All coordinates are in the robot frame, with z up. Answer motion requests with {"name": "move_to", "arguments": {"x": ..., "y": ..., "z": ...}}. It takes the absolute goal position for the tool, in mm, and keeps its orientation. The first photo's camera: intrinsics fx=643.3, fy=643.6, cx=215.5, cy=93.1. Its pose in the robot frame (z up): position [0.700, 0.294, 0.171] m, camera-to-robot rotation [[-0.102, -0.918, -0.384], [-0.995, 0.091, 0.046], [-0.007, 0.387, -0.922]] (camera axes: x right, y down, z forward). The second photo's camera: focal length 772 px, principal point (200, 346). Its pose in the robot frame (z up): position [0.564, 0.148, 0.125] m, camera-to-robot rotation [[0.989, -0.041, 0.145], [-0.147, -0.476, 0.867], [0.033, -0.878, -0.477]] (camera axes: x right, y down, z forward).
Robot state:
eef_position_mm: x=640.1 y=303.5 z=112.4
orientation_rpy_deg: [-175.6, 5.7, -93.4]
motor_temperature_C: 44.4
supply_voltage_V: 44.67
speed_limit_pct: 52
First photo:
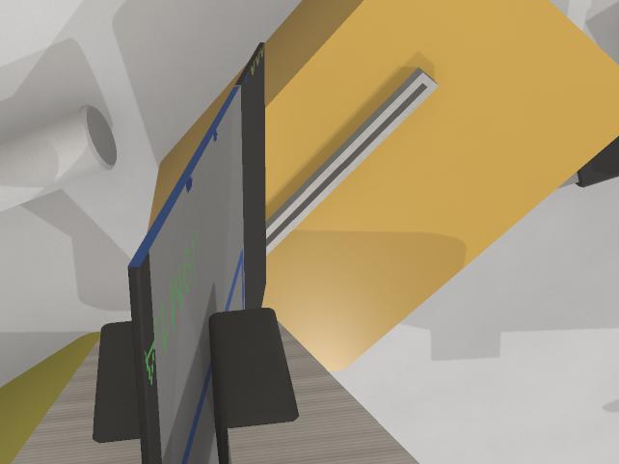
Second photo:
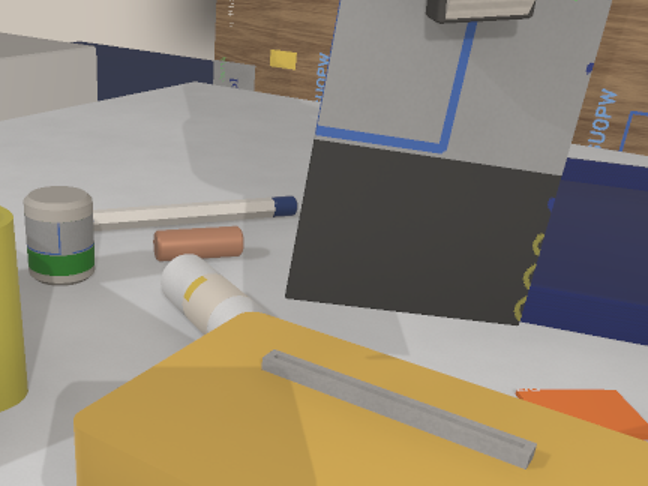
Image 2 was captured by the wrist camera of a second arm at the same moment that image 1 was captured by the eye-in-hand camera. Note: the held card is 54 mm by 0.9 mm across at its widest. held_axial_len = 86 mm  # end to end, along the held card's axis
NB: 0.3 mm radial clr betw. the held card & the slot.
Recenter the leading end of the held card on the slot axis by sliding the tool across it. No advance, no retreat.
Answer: {"name": "move_to", "arguments": {"x": 631.8, "y": 286.2, "z": 112.4}}

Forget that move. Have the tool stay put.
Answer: {"name": "move_to", "arguments": {"x": 640.1, "y": 303.5, "z": 112.4}}
